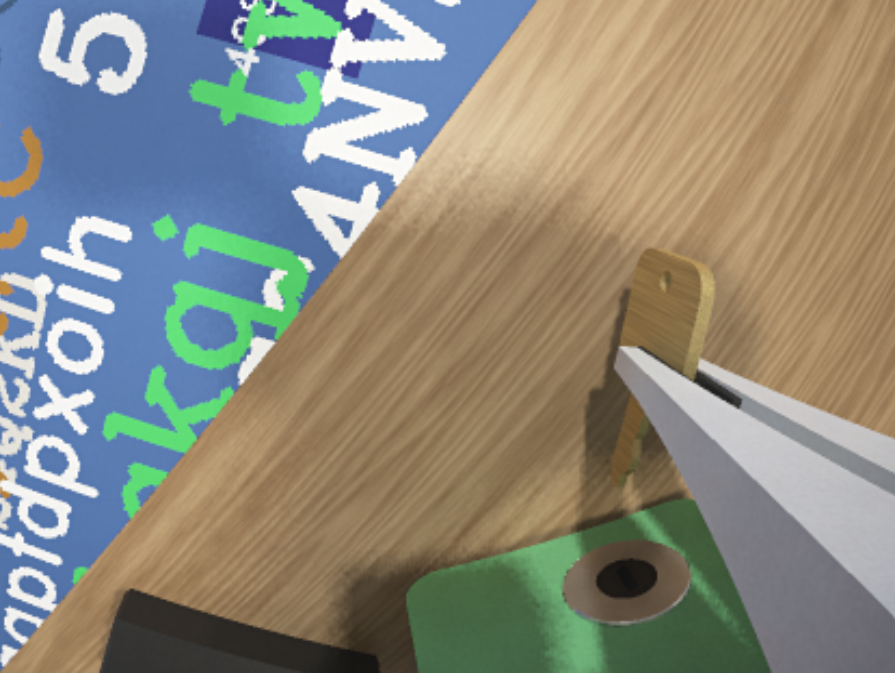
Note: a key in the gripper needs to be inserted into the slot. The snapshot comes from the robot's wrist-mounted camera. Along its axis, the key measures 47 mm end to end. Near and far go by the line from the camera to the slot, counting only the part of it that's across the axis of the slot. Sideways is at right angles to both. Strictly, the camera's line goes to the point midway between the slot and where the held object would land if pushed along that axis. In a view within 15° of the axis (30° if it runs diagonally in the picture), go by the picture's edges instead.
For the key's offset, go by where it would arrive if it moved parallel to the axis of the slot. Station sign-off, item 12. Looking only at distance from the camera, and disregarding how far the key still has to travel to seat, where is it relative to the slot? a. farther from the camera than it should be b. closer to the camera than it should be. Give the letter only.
a
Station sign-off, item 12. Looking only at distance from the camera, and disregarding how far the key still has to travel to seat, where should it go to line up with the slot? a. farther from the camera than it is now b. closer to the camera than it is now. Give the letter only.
b
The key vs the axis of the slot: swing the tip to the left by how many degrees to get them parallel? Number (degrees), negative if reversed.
-20
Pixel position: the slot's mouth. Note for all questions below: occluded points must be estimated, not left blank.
(626, 578)
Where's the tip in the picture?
(618, 485)
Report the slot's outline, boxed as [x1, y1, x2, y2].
[614, 565, 639, 591]
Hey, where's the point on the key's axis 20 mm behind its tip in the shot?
(645, 394)
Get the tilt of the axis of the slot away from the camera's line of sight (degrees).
50
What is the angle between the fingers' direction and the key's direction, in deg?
90
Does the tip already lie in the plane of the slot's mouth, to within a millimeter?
No
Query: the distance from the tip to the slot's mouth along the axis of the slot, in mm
23
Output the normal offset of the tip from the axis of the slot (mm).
3
